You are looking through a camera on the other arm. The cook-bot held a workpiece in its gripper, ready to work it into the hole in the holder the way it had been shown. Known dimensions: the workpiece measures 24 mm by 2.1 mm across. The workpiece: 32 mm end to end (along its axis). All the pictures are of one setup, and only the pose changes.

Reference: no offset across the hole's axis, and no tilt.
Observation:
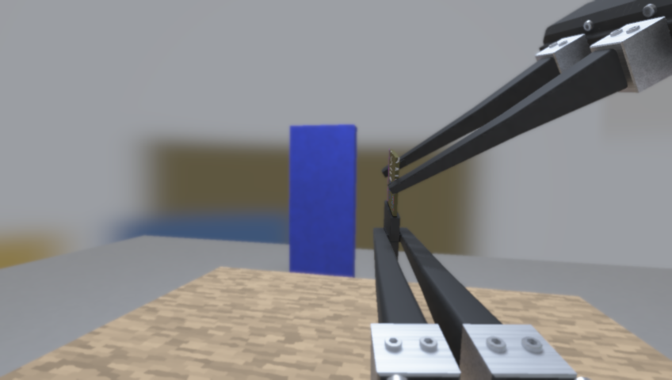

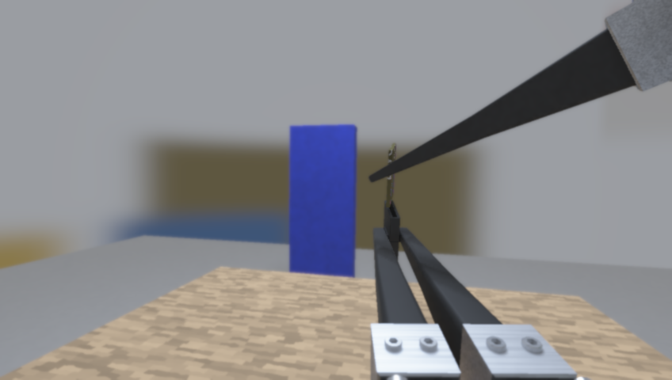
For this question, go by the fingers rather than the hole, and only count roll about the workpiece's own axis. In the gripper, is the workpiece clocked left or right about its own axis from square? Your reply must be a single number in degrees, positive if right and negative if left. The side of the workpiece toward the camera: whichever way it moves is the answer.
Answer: 25
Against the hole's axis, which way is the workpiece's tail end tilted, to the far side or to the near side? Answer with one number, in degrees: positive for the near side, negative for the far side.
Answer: -1
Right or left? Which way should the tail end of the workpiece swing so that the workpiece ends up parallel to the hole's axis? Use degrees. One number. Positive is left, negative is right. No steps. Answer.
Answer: 1

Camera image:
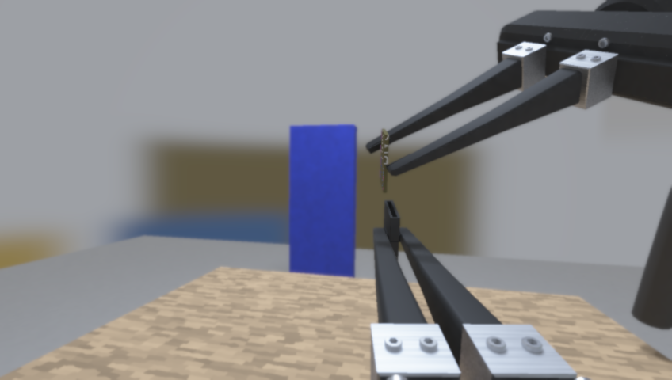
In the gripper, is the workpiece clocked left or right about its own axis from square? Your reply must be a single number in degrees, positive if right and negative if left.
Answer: -21
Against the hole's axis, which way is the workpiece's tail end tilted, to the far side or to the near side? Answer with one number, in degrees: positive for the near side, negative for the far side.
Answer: 0
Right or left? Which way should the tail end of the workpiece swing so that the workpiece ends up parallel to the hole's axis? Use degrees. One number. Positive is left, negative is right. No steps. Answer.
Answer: 0

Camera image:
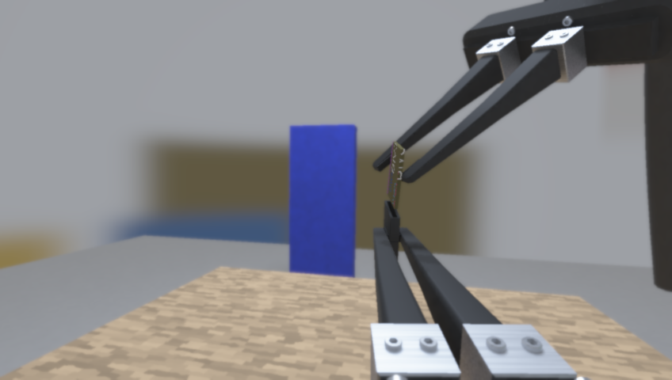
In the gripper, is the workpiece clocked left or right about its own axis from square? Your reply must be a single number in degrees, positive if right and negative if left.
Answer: -25
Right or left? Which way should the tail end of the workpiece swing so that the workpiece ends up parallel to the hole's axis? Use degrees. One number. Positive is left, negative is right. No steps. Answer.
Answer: 4

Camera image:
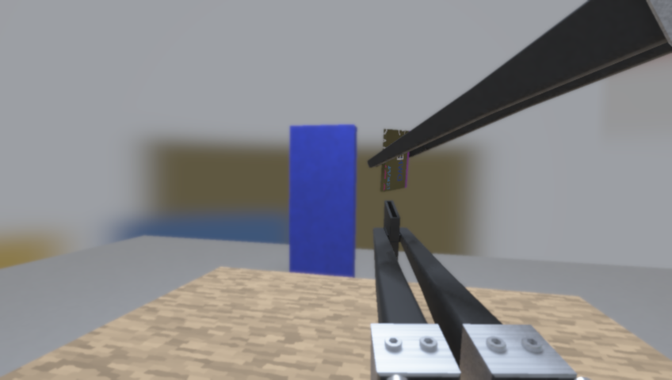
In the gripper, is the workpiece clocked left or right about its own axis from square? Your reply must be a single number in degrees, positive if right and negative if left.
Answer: 6
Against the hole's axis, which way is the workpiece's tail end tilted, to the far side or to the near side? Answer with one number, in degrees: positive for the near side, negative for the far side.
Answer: -9
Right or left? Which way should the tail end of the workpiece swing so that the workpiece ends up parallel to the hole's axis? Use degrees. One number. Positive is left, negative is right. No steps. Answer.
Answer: 1

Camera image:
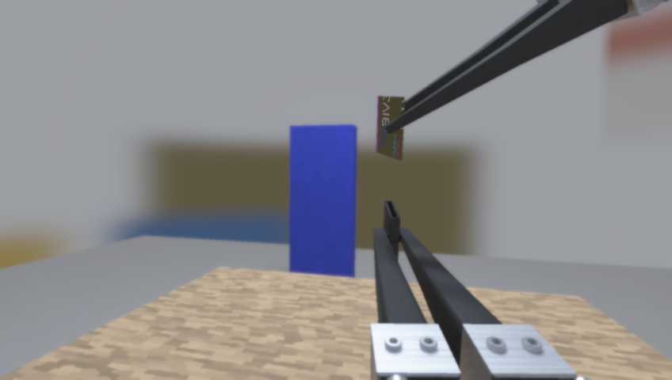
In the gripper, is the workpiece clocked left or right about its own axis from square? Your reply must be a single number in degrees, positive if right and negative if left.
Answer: 24
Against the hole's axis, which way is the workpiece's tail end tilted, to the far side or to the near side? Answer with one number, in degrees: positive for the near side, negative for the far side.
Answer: 0
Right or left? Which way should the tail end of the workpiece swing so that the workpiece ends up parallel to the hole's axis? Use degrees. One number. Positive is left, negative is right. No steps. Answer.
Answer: 0

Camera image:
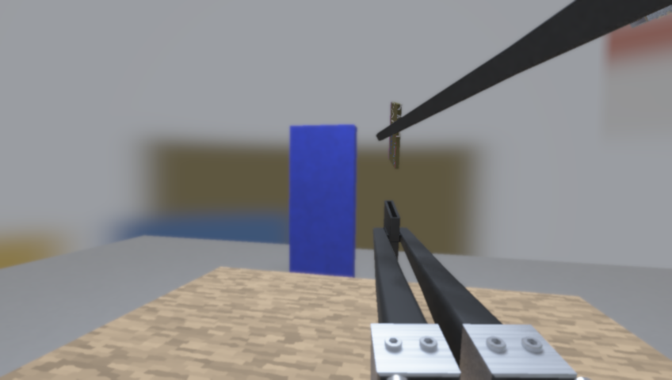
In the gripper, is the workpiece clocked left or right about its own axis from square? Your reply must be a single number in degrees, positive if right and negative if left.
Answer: 25
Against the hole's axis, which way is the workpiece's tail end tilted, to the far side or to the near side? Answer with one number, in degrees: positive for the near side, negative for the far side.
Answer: 0
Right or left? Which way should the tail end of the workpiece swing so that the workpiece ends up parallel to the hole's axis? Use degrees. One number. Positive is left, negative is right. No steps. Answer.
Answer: 0

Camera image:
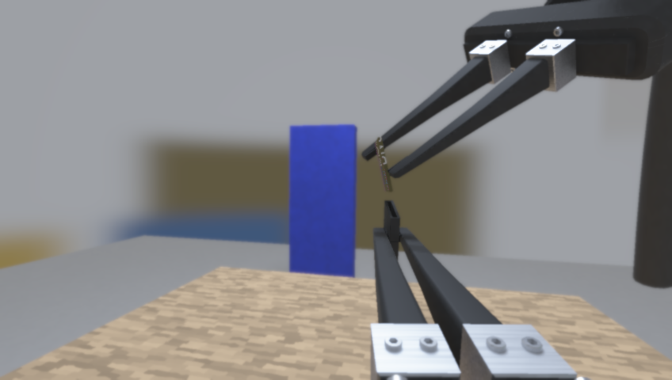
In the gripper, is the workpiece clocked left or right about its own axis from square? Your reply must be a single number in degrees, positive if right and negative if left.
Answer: -23
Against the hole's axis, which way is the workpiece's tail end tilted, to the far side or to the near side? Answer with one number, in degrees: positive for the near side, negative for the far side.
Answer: -16
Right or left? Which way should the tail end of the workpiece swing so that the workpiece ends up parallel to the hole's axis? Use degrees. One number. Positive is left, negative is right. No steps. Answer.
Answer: -14
